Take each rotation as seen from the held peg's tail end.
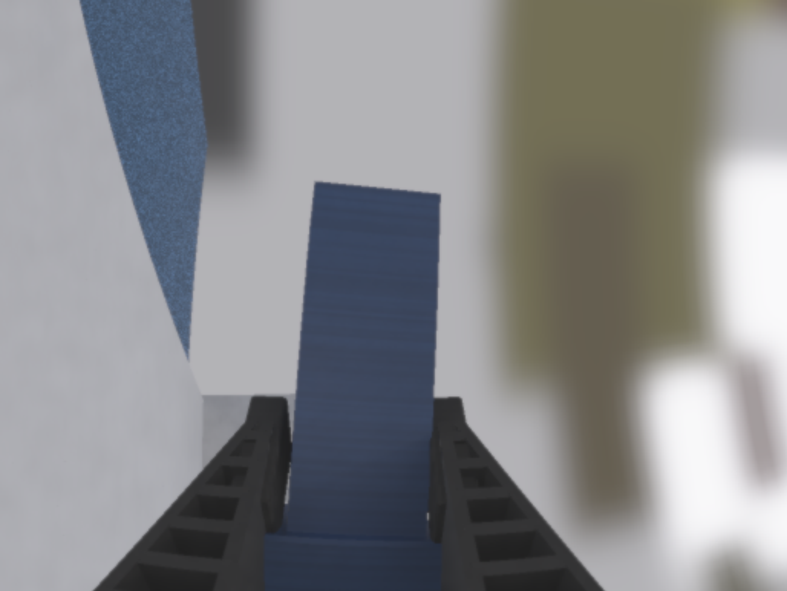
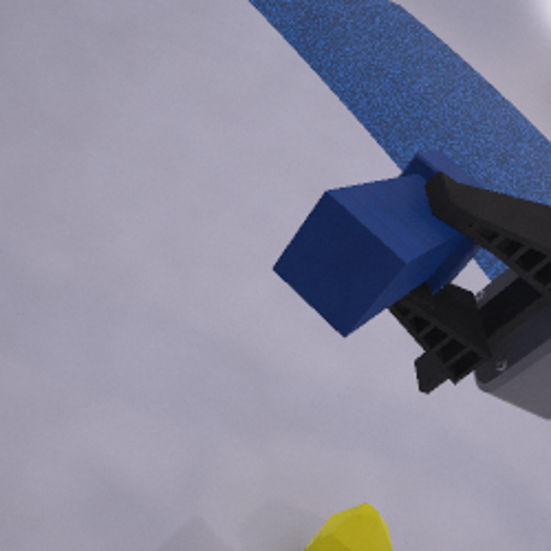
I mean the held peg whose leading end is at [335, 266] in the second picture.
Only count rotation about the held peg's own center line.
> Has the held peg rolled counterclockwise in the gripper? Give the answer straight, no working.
No

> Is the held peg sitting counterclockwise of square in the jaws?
No
